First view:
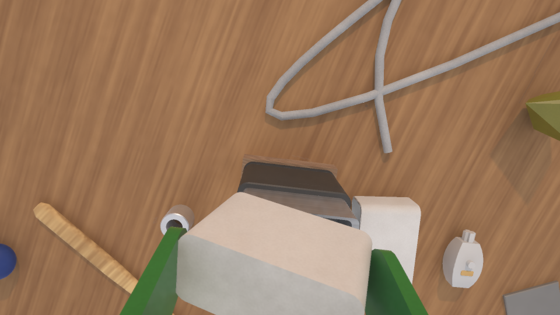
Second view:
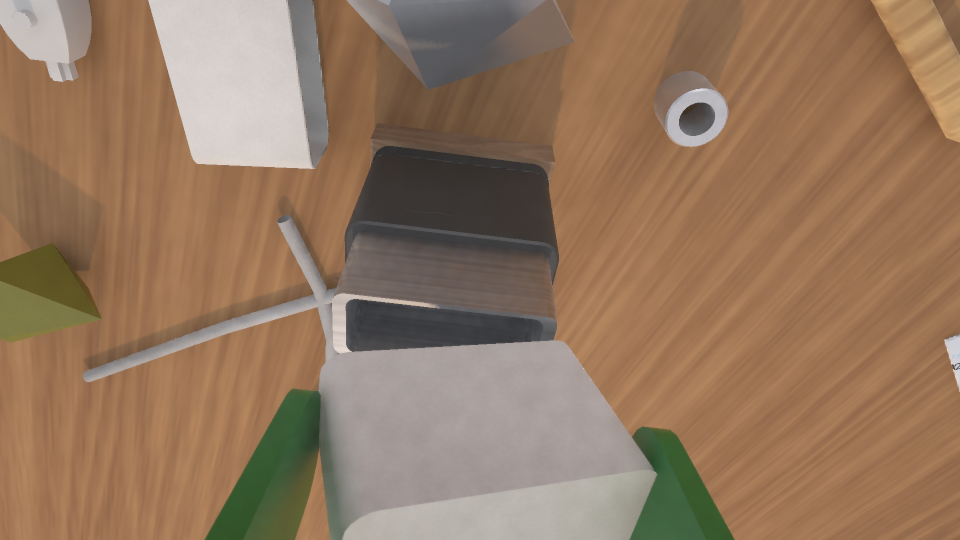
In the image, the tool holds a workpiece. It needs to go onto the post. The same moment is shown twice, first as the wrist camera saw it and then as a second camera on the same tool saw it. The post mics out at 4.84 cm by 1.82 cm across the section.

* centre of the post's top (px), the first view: (296, 233)
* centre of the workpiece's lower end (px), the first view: (293, 237)
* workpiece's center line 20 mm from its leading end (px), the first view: (276, 268)
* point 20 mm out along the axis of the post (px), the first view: (301, 259)
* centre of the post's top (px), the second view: (442, 336)
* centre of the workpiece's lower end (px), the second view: (449, 388)
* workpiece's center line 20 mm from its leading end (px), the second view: (479, 464)
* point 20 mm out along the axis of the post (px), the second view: (434, 408)
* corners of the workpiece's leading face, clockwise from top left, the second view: (320, 352), (574, 338), (549, 415), (315, 441)
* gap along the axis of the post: 11.5 mm
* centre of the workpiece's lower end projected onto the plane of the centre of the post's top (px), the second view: (452, 349)
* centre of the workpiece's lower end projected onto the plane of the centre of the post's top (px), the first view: (291, 225)
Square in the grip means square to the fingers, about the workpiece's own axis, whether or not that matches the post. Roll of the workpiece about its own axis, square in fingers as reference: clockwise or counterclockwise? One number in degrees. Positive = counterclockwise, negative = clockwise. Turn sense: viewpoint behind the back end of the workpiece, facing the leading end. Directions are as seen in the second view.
-3
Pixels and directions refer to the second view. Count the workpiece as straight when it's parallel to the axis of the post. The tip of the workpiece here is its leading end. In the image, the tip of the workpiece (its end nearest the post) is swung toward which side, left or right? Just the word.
left
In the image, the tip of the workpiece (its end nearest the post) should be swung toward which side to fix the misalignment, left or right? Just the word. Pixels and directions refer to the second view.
right
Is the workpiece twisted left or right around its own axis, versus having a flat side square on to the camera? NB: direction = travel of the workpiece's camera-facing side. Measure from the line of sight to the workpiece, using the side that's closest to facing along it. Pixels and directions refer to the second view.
right
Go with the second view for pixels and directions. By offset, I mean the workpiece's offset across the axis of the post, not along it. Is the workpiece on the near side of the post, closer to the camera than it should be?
No
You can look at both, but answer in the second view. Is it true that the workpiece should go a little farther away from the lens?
No
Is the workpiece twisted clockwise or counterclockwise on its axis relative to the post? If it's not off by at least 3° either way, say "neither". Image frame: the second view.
clockwise
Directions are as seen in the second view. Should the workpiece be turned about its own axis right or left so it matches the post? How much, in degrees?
4° left
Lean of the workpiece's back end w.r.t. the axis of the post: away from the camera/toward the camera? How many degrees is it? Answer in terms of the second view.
5° toward
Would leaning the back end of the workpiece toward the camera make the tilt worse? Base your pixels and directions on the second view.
Yes
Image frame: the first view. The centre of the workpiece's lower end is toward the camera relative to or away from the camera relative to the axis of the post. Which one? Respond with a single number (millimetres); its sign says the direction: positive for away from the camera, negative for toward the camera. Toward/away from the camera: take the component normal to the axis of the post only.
-4.0
